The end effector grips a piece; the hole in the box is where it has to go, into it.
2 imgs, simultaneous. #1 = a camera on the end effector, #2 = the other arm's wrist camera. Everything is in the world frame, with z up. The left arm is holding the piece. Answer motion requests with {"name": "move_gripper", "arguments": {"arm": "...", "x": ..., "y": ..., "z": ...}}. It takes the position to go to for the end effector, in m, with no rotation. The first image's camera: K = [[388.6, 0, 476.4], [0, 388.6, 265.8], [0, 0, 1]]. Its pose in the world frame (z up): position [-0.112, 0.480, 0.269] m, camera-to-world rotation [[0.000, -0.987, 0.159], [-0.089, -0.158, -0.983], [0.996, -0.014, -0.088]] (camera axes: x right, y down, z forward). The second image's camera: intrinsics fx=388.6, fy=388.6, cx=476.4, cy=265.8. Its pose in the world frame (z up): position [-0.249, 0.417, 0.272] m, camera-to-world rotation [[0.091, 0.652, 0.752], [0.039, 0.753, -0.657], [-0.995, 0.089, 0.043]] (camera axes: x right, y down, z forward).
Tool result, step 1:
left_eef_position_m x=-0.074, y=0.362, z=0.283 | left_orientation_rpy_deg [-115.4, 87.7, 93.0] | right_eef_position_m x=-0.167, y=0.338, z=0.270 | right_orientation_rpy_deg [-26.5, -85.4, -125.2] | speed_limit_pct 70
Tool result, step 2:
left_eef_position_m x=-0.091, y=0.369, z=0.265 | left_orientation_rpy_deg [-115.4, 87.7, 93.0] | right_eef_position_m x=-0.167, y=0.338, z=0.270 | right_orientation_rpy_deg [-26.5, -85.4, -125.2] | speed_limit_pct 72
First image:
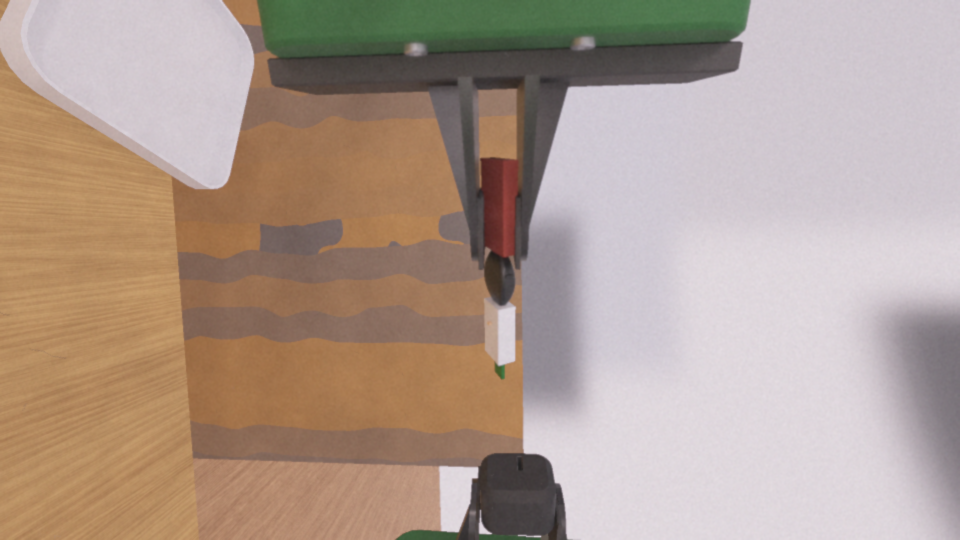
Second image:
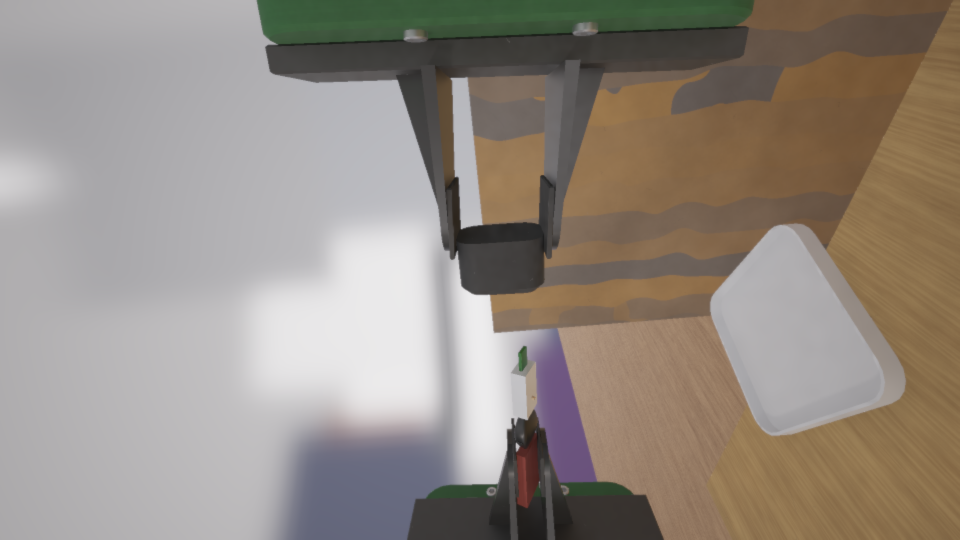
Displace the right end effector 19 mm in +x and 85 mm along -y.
{"name": "move_gripper", "arguments": {"arm": "right", "x": -0.148, "y": 0.253, "z": 0.270}}
